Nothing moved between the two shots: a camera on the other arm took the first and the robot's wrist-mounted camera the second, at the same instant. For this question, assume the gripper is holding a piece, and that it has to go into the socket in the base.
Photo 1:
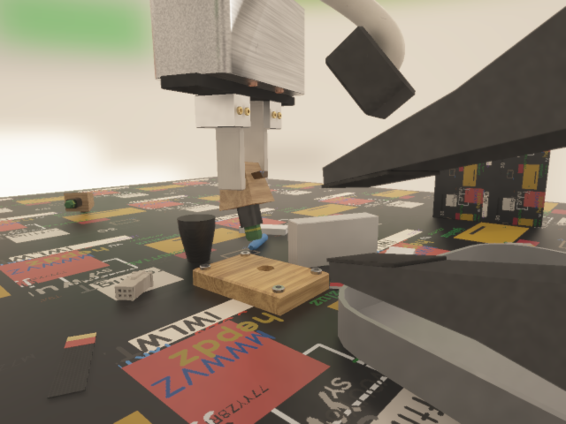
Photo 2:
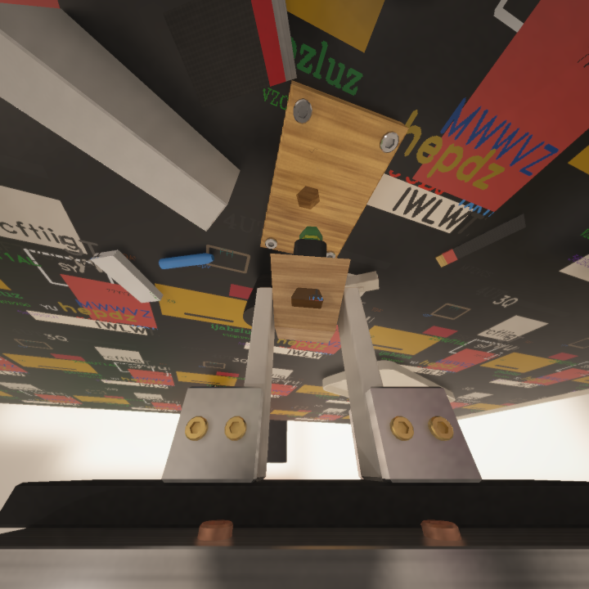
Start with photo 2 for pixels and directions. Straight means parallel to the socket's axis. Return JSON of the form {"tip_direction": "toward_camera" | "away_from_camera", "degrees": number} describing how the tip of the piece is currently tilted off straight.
{"tip_direction": "toward_camera", "degrees": 13}

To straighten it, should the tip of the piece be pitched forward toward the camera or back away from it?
The tip should be pitched back away from the camera.

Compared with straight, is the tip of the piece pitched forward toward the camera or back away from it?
The tip is pitched forward toward the camera.

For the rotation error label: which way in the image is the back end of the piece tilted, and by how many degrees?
Left, 7°

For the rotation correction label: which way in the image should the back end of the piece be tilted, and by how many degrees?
Right, 7°

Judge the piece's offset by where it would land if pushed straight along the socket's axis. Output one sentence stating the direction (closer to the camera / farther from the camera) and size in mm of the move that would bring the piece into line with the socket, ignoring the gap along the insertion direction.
Move it 6.5 mm closer to the camera.

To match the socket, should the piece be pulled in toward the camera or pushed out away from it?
Pulled in

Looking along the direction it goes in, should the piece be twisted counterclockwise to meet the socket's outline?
No.
